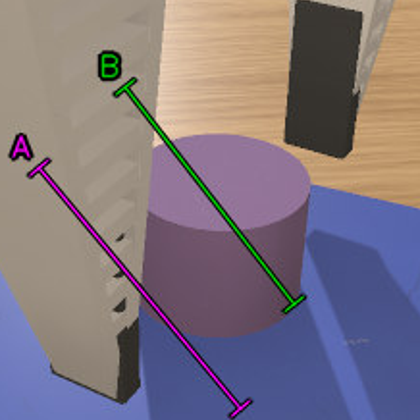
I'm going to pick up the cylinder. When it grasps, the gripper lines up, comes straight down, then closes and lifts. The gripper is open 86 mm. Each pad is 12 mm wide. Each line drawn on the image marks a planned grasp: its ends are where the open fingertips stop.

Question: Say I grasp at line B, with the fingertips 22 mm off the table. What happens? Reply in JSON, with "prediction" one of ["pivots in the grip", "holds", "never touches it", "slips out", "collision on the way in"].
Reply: {"prediction": "holds"}
